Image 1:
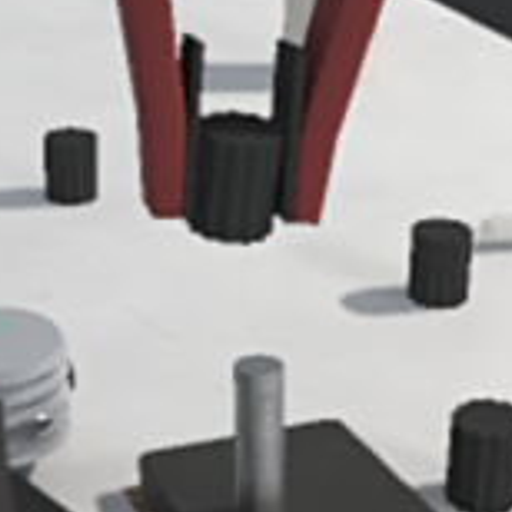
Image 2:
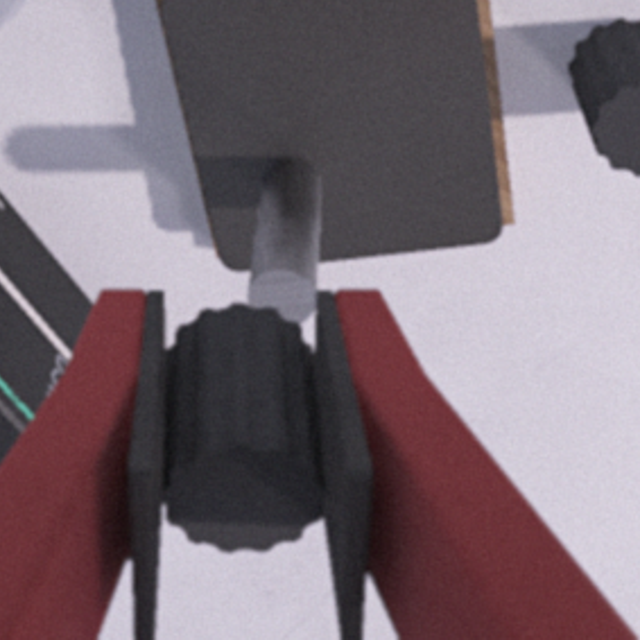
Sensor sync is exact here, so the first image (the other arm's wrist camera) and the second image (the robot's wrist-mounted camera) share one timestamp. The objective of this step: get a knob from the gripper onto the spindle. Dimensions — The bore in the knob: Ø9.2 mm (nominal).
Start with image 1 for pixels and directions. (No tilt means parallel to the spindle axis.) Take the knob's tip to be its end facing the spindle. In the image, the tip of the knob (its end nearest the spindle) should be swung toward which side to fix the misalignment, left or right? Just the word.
right

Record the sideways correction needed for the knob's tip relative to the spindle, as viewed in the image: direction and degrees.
Right, 7°

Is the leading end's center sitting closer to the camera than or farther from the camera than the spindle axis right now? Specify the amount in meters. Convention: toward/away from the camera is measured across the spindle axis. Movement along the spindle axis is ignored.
0.0080 m farther

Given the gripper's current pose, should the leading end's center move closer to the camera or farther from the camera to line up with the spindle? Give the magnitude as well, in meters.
0.0080 m closer

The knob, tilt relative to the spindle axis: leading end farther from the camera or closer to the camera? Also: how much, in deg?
6 deg farther

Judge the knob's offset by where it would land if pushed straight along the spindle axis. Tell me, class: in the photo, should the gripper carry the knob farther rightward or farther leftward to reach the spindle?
It should carry it farther rightward.

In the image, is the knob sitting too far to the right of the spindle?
No
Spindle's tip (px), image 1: (258, 364)
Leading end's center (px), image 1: (228, 225)
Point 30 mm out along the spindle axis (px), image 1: (257, 202)
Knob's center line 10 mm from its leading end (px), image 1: (235, 173)
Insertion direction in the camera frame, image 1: [0.00, 0.96, 0.28]
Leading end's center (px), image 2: (239, 356)
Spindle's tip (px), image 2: (281, 299)
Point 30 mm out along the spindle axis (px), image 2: (267, 466)
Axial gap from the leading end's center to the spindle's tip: 0.0231 m
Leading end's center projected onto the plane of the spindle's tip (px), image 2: (254, 240)
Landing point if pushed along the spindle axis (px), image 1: (230, 347)
